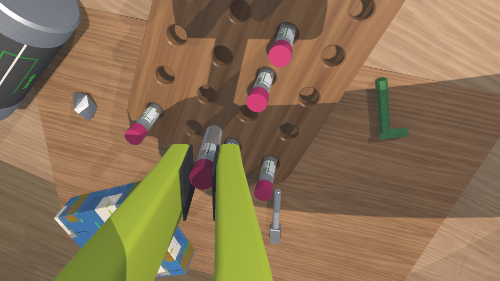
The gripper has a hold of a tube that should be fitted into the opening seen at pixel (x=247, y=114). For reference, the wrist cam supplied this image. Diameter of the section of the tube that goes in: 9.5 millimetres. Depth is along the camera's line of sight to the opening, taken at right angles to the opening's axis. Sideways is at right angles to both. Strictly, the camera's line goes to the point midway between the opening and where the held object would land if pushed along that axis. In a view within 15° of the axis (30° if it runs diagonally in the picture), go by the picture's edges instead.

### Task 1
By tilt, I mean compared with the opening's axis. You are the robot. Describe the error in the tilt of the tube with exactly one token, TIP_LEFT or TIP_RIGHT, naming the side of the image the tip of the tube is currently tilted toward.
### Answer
TIP_LEFT
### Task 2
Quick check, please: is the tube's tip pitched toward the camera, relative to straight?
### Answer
No
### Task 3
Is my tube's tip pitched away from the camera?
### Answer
Yes.
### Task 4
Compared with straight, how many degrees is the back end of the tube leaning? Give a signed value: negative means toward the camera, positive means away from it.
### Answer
-16.5°
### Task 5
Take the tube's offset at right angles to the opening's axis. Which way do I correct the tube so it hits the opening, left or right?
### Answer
right
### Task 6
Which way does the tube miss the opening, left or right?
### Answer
left
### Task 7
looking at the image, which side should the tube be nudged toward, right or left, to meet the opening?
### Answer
right
